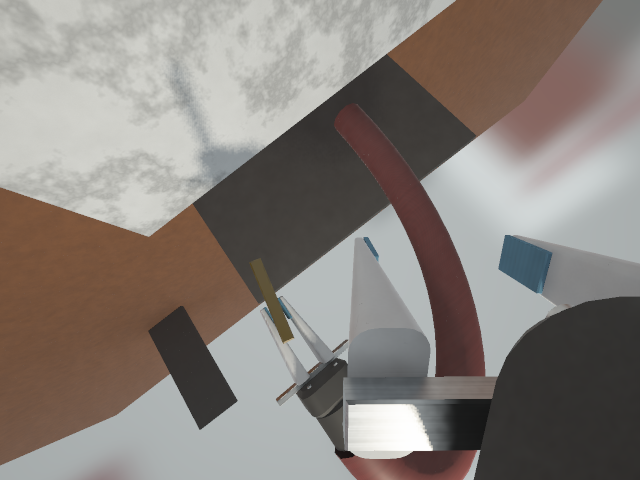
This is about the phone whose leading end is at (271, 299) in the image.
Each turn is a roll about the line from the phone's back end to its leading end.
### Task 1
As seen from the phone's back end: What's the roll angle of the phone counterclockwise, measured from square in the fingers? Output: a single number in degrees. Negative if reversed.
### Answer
11
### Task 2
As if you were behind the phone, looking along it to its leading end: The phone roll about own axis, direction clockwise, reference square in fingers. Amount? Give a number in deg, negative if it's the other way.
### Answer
-11
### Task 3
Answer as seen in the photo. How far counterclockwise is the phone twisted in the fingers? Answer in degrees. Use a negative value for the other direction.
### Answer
-11
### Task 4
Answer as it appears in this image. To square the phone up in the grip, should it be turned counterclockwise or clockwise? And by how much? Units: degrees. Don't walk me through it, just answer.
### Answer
Counterclockwise, 11°
